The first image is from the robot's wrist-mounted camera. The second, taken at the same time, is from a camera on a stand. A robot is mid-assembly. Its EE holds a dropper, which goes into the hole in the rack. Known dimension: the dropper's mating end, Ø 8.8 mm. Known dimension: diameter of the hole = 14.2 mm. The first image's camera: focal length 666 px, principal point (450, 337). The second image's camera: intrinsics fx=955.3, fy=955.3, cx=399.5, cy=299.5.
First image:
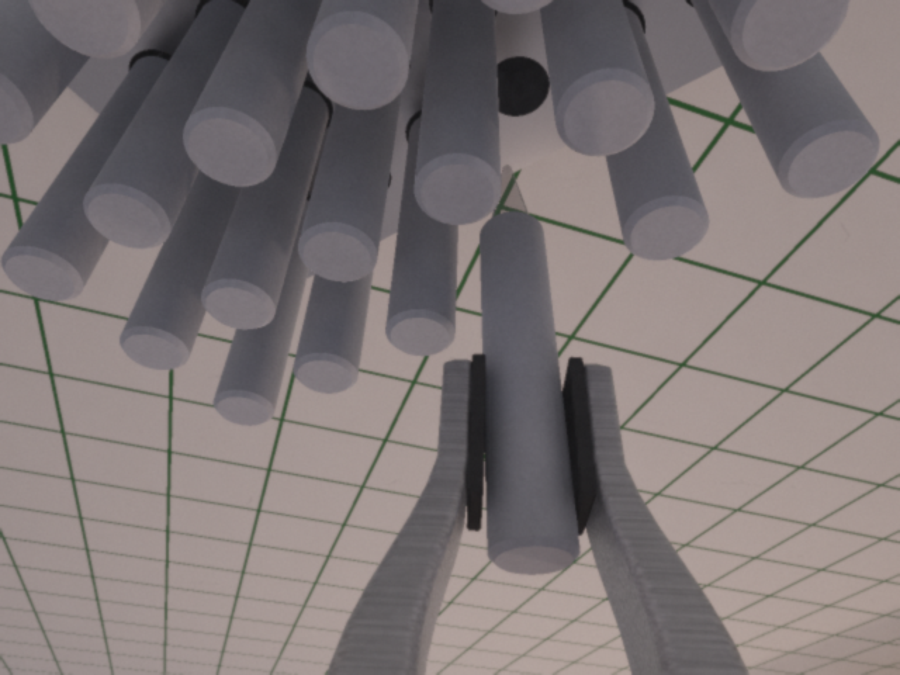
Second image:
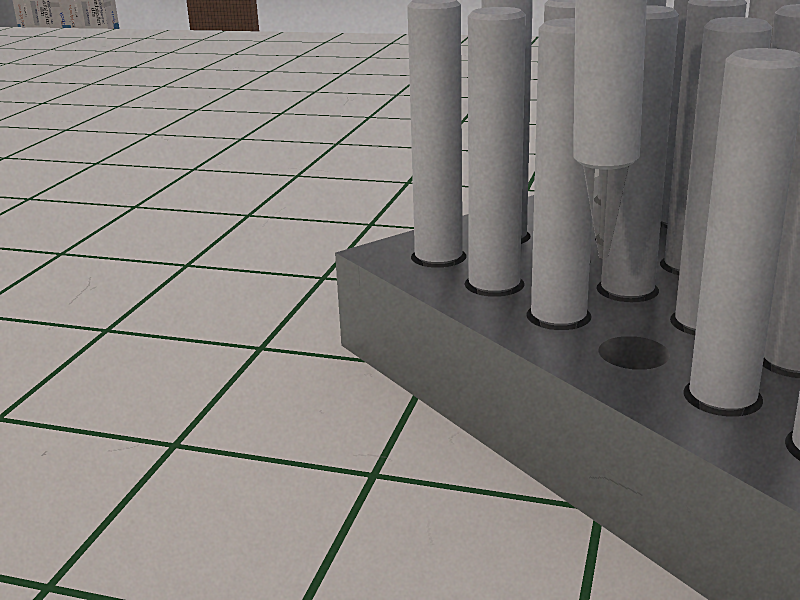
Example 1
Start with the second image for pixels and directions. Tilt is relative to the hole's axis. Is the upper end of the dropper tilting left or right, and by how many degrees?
Left, 1.6 degrees
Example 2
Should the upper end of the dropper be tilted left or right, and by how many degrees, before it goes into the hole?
Right, 1.6 degrees
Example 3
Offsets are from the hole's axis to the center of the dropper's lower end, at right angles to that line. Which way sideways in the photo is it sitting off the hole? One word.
left
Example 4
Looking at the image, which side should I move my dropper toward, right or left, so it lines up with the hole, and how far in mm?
Right, 7.2 mm
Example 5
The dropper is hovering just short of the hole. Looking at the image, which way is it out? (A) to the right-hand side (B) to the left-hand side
B
